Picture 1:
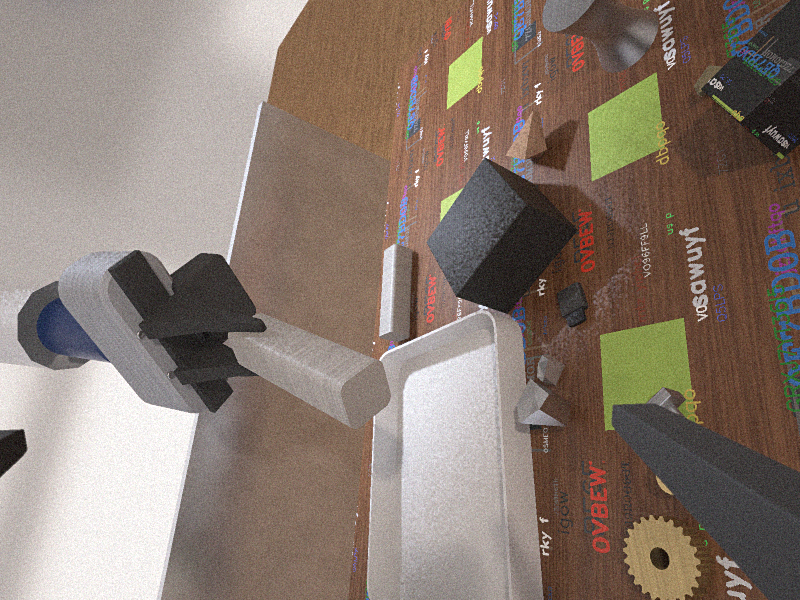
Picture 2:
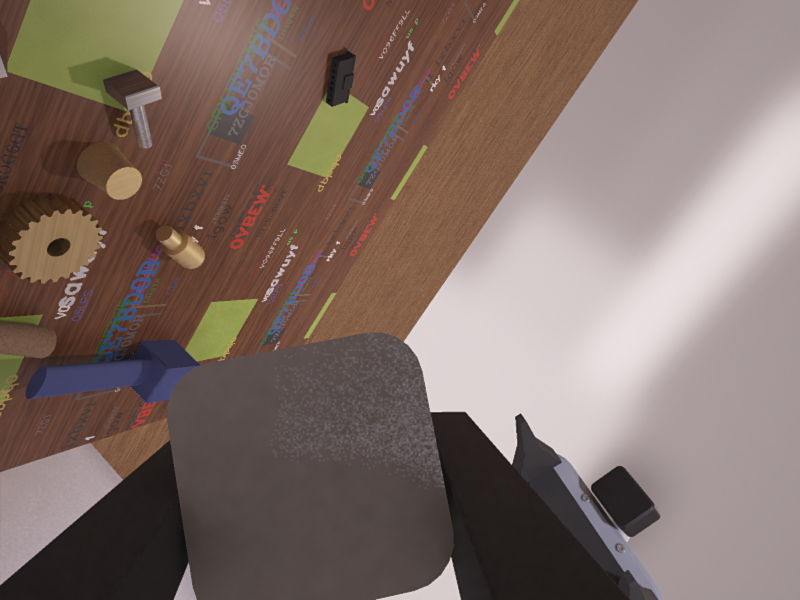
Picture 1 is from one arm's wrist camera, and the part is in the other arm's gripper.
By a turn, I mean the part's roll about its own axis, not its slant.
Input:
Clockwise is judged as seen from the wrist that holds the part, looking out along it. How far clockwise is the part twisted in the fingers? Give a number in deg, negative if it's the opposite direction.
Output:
-9

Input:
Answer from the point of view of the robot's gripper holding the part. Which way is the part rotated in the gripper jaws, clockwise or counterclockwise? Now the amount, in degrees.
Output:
9° counterclockwise
